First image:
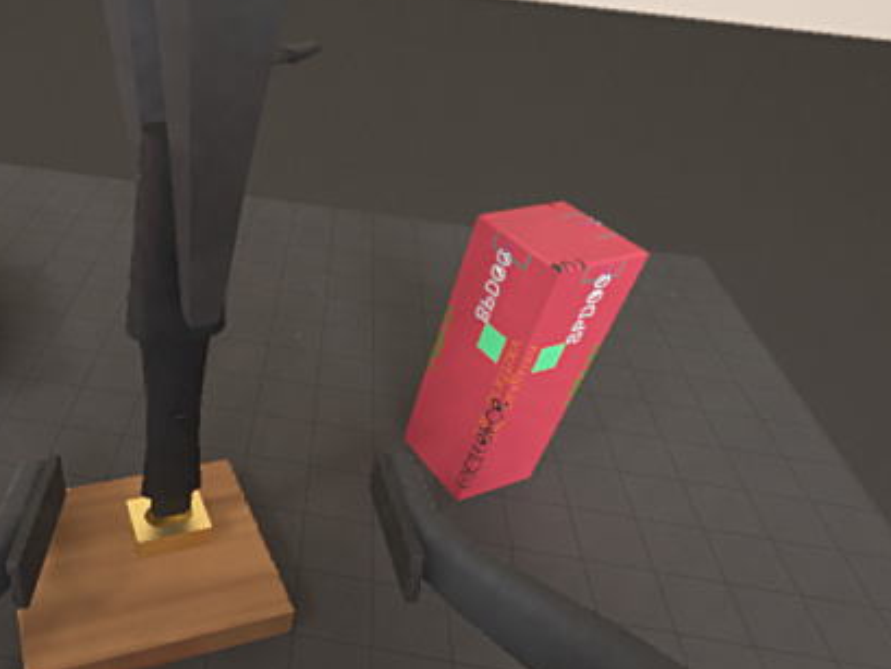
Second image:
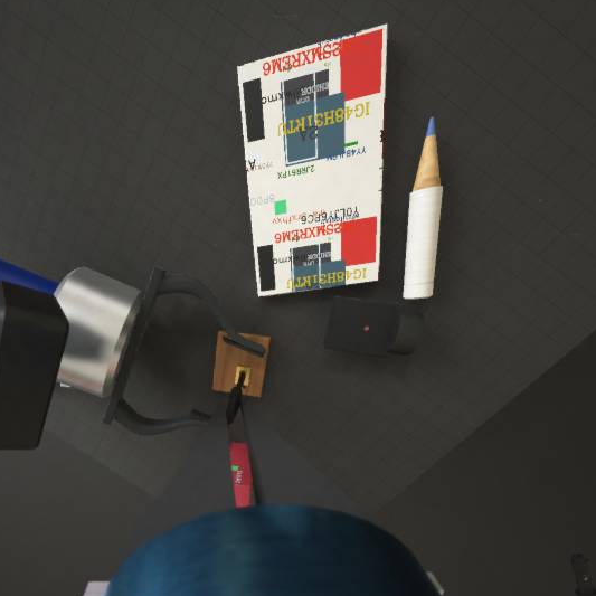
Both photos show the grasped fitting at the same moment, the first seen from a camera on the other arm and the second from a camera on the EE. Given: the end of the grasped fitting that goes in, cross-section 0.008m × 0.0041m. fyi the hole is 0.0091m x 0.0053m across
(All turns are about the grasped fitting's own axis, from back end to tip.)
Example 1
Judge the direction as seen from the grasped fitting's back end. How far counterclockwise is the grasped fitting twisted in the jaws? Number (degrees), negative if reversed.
-7
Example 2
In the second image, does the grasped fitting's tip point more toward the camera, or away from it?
away
